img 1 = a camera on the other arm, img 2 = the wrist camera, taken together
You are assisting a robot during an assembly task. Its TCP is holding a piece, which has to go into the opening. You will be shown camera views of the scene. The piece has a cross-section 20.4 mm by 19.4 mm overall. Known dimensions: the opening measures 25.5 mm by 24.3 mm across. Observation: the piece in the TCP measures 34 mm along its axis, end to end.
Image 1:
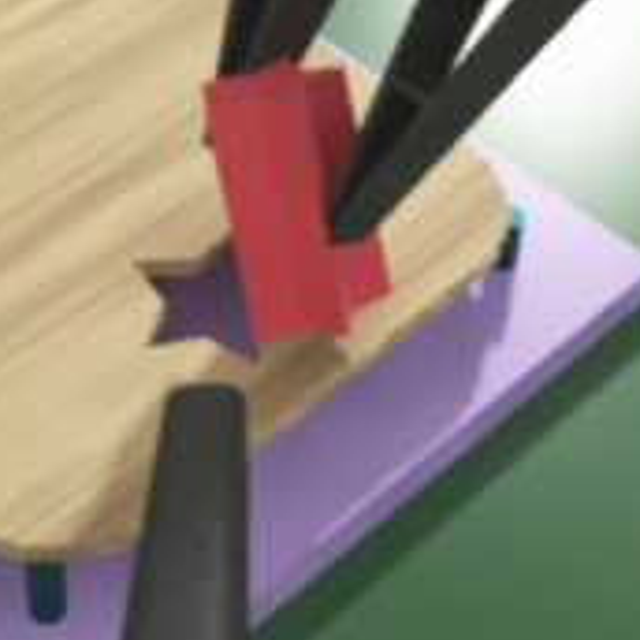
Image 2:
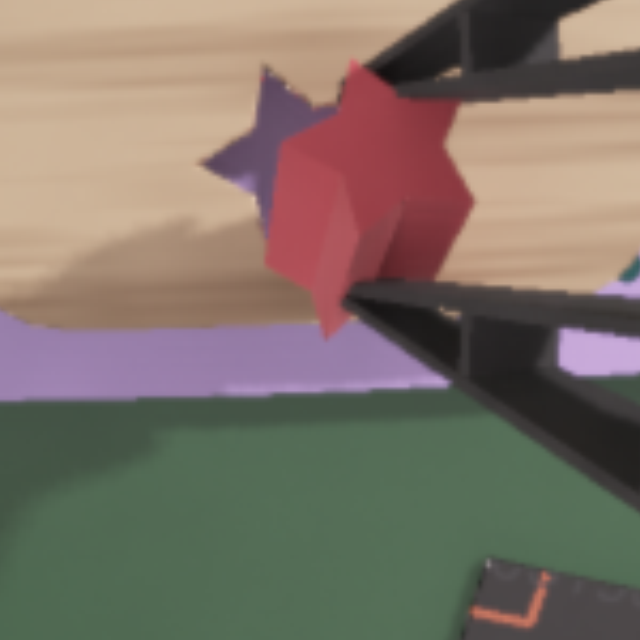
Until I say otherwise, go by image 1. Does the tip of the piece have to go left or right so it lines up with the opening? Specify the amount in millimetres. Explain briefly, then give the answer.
Lower end at [316, 309], opening at [216, 296]
Gap along the axis ≈ 4.3 mm
Pushed straight in, it lands at [314, 330]
Its miss has a component of 100.0 px right
Scale that way ≈ 7.17 px/mm
Offset = 100.0 / 7.17 = 13.9 mm
=> left, 13.9 mm

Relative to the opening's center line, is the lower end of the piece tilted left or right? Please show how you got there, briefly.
Lower end at [316, 309]
30 mm back along its center line: [271, 109]
If it were straight, that would be at [326, 151]
The difference has a component of 56.2 px left
At about 7.68 px/mm, that's 56.2 / 7.68 = 7.3 mm
Its top leans asin(7.3 / 30) = 14° that way, so its lower end points right
=> right

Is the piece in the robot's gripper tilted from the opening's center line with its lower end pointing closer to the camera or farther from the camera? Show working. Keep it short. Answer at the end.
If it were straight, the piece would be seen about 42° from end-on
It's seen about 64° from end-on
Its top leans 64 - 42 = 22° farther from the camera, so its lower end points closer to the camera
=> closer

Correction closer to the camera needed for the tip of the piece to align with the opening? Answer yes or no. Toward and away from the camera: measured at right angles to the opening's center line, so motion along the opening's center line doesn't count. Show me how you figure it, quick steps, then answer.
Lower end at [316, 309], opening at [216, 296]
Gap along the axis ≈ 4.3 mm
Pushed straight in, it lands at [314, 330]
Its miss has a component of 29.3 px closer to the camera
Scale that way ≈ 5.42 px/mm
Offset = 29.3 / 5.42 = 5.4 mm
=> no
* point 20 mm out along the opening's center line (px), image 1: [218, 195]
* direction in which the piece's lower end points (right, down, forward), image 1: [0.21, 0.93, 0.29]
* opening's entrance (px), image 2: [298, 160]
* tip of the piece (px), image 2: [347, 266]
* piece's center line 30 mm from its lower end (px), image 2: [382, 159]
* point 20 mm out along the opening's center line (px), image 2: [299, 155]
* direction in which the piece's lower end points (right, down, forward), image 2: [-0.10, 0.43, 0.90]
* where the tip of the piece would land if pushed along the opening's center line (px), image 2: [346, 264]

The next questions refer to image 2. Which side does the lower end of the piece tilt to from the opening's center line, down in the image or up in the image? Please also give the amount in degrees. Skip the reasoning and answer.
down, 25°
